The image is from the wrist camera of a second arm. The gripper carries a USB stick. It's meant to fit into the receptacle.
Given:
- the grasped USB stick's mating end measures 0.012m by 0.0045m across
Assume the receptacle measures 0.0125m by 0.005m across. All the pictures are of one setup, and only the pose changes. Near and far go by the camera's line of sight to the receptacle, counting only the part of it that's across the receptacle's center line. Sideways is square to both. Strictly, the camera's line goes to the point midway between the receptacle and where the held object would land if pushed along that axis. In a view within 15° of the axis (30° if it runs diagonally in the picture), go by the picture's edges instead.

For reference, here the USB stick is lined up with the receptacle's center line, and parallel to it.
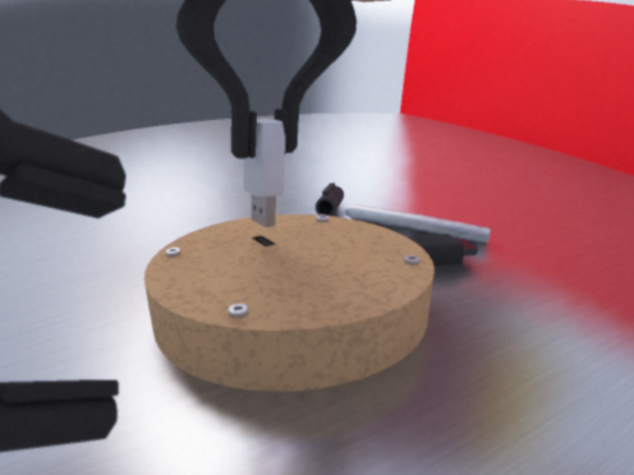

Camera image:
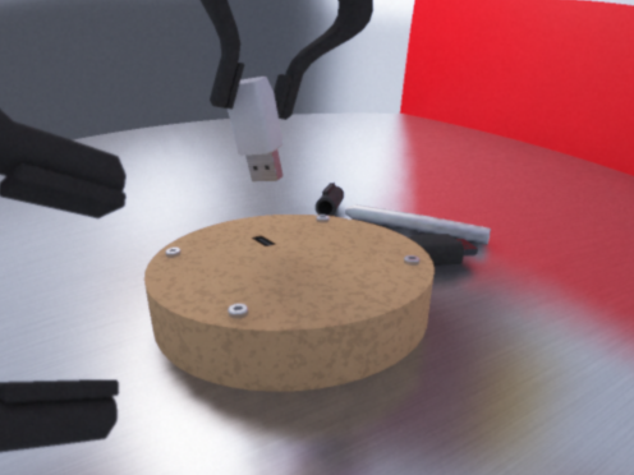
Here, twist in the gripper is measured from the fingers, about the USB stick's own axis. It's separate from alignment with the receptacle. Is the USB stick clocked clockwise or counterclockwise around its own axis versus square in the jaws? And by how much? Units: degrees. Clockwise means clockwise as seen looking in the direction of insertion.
Counterclockwise, 29°
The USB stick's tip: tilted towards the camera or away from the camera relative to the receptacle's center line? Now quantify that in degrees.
Away, 7°
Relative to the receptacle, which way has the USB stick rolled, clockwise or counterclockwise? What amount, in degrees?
Counterclockwise, 29°
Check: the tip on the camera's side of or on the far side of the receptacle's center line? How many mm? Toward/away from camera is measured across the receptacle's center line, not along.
Far side, 4.8 mm
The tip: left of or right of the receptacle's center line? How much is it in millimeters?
Right, 1.6 mm

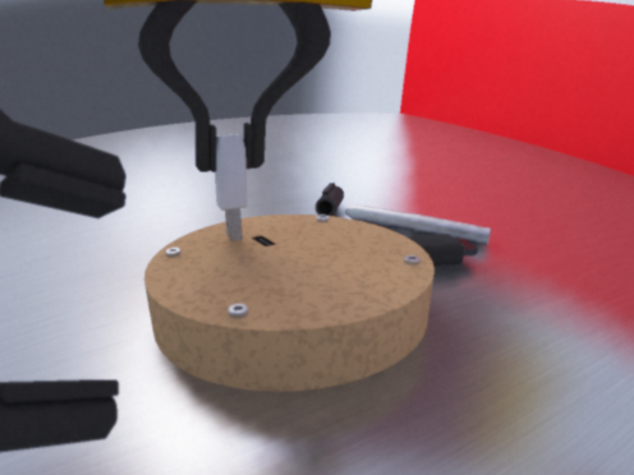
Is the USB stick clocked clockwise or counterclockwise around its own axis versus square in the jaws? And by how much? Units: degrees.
0°
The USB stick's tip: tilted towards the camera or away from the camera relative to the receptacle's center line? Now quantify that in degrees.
Towards, 7°
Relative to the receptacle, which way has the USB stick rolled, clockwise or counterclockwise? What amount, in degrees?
Clockwise, 16°
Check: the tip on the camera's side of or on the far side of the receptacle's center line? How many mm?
Camera's side, 0.6 mm
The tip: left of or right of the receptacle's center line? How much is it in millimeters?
Left, 11.1 mm

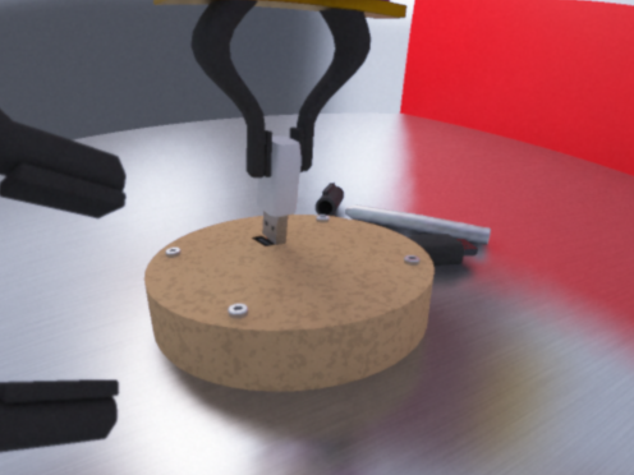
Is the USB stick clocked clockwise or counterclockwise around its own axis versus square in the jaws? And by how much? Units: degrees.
Clockwise, 2°
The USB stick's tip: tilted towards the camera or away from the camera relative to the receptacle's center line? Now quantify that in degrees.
Away, 4°
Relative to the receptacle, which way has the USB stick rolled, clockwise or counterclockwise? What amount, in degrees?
Clockwise, 2°
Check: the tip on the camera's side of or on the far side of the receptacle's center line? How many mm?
0.0 mm
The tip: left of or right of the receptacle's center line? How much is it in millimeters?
Right, 4.1 mm

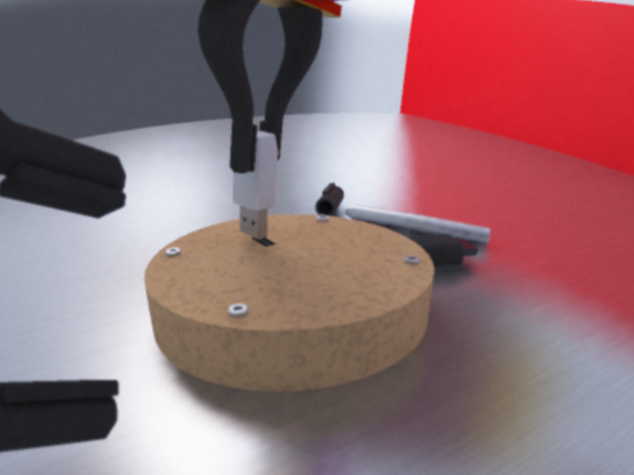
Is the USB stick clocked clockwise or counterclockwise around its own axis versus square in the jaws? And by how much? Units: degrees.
Clockwise, 24°
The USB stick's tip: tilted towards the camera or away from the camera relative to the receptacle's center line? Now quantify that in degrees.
Away, 3°
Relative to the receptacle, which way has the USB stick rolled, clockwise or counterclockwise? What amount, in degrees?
Counterclockwise, 10°
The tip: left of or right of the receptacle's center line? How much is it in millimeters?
Left, 3.8 mm

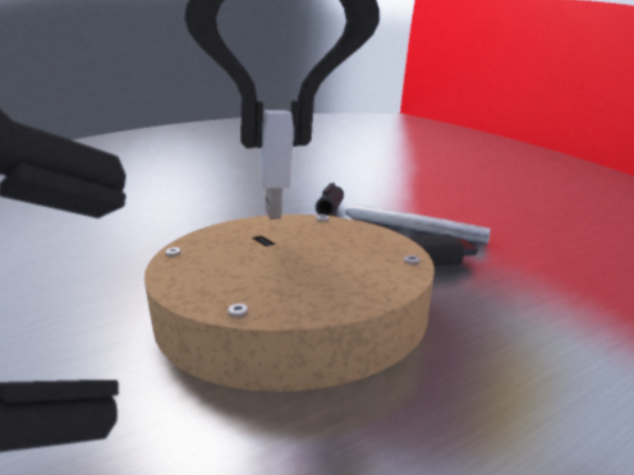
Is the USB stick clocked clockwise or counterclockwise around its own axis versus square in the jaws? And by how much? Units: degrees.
0°
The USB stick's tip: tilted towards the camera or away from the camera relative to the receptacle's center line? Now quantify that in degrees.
0°
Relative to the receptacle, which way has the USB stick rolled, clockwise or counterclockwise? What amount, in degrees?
Clockwise, 21°
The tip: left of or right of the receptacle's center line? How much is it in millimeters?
Right, 3.8 mm

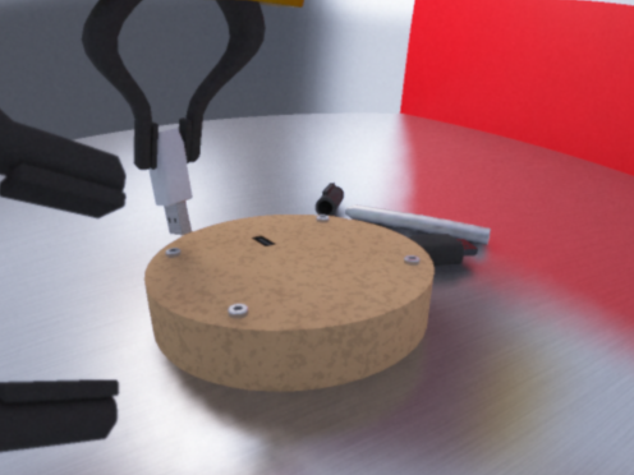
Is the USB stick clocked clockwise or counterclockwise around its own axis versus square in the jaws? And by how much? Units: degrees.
0°
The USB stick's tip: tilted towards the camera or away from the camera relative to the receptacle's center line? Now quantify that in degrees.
Towards, 8°
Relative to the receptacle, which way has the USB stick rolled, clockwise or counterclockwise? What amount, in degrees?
Counterclockwise, 8°
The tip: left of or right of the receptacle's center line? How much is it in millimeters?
Left, 31.8 mm

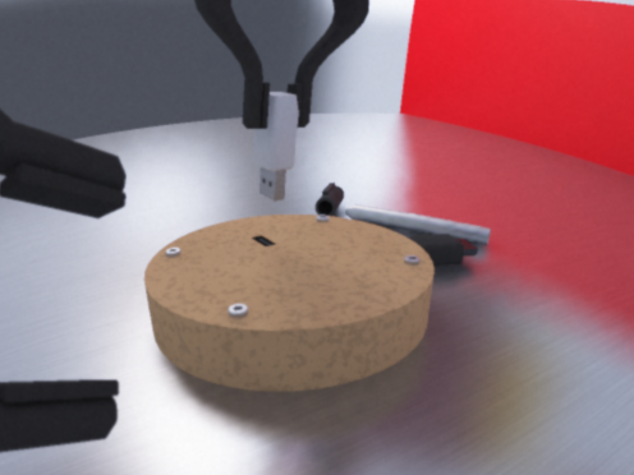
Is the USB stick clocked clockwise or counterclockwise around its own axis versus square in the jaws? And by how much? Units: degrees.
0°
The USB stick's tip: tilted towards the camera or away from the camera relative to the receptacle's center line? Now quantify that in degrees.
Away, 3°
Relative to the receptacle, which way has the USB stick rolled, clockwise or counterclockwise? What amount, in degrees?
0°
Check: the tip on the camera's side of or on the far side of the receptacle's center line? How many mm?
Far side, 1.8 mm
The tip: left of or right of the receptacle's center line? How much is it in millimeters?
Right, 3.3 mm
